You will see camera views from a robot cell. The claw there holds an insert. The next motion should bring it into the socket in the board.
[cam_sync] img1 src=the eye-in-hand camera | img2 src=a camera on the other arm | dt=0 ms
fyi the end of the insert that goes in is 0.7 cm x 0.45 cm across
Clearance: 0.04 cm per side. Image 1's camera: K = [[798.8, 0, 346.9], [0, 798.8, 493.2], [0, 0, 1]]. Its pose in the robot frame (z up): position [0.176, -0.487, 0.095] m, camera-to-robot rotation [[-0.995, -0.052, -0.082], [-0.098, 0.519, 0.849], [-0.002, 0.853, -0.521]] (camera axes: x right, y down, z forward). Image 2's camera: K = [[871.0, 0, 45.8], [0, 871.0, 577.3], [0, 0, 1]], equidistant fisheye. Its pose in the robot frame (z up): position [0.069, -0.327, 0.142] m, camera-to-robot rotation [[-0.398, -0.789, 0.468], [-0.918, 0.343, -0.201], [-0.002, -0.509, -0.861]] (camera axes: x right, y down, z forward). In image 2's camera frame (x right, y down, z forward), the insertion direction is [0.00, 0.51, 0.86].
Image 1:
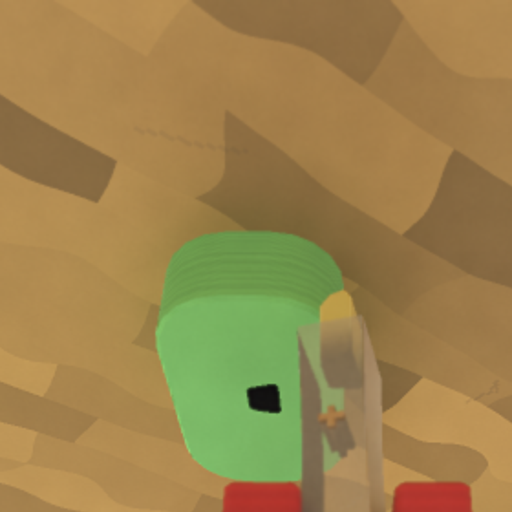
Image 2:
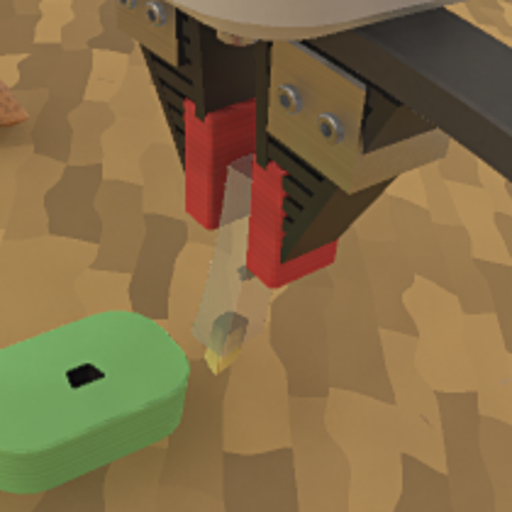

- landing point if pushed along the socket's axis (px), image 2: (216, 374)
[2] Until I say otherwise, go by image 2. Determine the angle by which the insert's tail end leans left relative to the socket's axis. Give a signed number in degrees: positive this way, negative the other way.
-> -3
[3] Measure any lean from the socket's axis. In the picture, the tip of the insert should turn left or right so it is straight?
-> right
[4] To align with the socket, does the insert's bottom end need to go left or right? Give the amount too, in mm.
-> left, 26.8 mm
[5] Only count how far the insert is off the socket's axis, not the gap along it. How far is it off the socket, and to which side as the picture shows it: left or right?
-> 26.8 mm to the right
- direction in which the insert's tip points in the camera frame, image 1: [-0.03, -0.83, 0.55]
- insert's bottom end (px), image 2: (217, 367)
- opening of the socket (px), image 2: (83, 374)
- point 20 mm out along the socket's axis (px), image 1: (256, 503)
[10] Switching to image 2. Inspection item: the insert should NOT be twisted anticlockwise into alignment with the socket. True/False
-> True
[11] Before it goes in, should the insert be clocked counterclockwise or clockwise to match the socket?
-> clockwise
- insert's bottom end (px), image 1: (339, 301)
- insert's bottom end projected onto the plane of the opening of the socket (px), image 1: (339, 290)
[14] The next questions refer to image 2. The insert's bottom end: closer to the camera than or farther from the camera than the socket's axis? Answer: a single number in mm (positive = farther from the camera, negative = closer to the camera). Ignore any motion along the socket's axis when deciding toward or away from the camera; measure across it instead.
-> 5.3
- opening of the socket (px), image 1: (263, 399)
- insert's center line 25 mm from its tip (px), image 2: (242, 274)
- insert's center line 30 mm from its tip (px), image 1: (344, 483)
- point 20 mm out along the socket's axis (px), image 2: (86, 301)
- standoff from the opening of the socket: 2.2 mm
